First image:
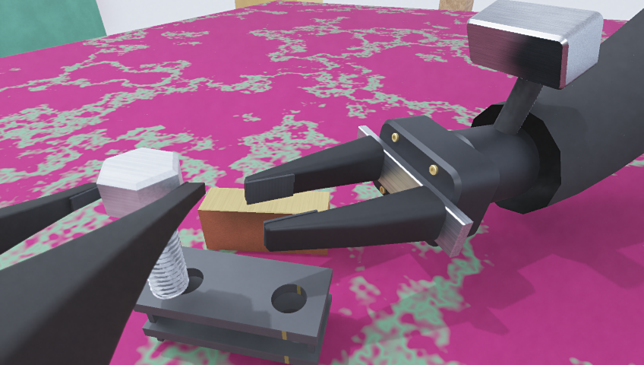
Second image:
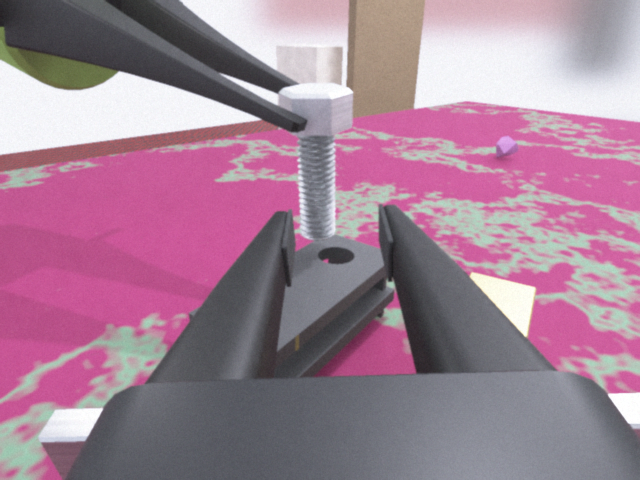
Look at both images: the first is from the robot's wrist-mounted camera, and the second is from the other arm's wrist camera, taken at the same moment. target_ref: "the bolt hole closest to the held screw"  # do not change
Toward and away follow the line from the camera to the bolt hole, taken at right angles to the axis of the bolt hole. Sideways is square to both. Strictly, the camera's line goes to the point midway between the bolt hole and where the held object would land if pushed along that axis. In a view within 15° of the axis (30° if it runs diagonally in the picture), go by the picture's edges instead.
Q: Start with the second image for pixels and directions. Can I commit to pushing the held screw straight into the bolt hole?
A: No. Swing the held screw's rear end 3° further from the camera, pivoting on its leading end. Shift the held screw 8.4 mm to the right and 5.7 mm nearer to the camera. Then push it straight in.
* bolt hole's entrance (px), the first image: [185, 280]
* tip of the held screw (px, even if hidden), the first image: [170, 285]
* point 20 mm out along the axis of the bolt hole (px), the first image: [176, 250]
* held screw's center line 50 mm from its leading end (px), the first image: [146, 193]
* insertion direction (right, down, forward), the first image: [0.00, 0.84, 0.55]
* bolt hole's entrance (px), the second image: [336, 255]
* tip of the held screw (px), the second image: [317, 233]
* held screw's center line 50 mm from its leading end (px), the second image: [315, 121]
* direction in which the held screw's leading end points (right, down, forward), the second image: [0.03, 0.88, 0.47]
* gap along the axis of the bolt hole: 8.1 mm
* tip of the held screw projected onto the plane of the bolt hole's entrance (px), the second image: [317, 249]
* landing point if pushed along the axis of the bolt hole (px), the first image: [174, 297]
